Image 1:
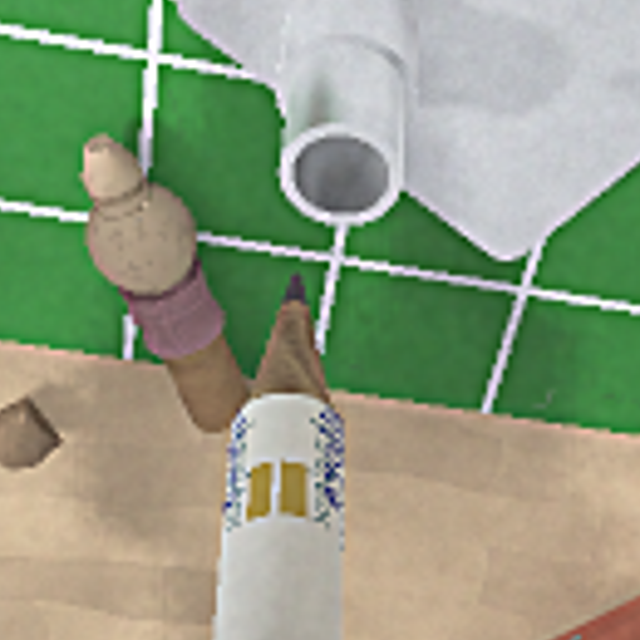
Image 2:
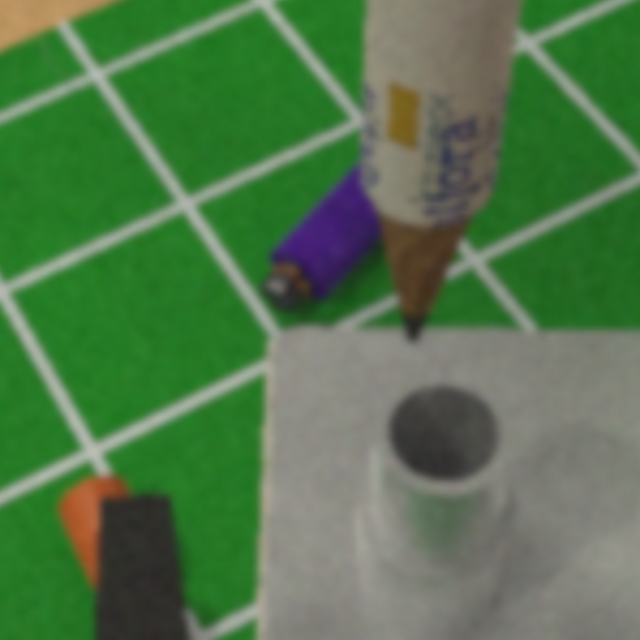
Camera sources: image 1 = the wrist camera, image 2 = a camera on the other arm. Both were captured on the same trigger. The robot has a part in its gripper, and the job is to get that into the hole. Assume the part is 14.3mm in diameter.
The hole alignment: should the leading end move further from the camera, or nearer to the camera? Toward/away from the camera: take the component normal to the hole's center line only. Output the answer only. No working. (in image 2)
further

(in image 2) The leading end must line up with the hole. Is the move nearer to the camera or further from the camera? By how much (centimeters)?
0.24 cm further
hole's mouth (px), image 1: (341, 175)
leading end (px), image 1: (296, 277)
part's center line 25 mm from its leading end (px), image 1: (290, 400)
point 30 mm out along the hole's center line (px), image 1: (331, 305)
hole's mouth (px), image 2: (443, 432)
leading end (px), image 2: (412, 338)
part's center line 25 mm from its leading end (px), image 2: (424, 209)
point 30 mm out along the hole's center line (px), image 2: (455, 308)
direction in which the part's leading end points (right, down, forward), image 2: [0.07, 0.62, 0.78]
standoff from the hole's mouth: 2.64 cm
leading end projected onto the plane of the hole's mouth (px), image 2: (406, 444)
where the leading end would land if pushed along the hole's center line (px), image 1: (307, 164)
